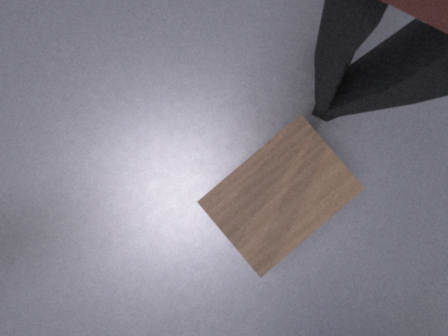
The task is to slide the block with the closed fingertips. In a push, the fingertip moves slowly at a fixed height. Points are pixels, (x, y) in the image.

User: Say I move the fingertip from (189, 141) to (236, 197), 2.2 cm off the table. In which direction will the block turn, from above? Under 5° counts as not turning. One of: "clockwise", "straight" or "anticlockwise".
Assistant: anticlockwise
